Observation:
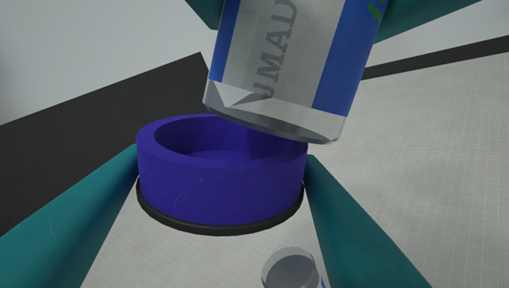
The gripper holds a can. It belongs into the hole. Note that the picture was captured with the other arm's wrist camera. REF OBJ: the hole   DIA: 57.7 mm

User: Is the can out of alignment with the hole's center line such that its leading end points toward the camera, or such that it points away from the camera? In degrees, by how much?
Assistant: Toward, 7°

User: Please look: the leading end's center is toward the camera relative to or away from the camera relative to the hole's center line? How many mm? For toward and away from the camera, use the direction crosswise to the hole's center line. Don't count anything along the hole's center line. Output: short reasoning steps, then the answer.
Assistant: Leading end at (269, 123), hole at (226, 133)
Gap along the axis ≈ 8.0 mm
Pushed straight in, it lands at (267, 142)
Its miss has a component of 6.0 px toward the camera
Scale that way ≈ 0.76 px/mm
Offset = 6.0 / 0.76 = 7.9 mm
So: Toward, 7.9 mm

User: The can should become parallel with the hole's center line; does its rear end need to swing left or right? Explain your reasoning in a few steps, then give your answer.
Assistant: Leading end at (269, 123)
30 mm back along its center line: (291, 44)
If it were straight, that would be at (278, 40)
The difference has a component of 15.1 px right
At about 2.78 px/mm, that's 15.1 / 2.78 = 5.4 mm
Its rear end leans asin(5.4 / 30) = 10° that way, so its leading end points left
So: Left
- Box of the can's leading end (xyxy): [206, 105, 332, 144]
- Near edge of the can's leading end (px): (277, 136)
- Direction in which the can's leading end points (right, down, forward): [-0.26, 0.94, 0.22]
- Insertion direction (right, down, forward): [-0.08, 0.94, 0.34]
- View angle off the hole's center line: 72°
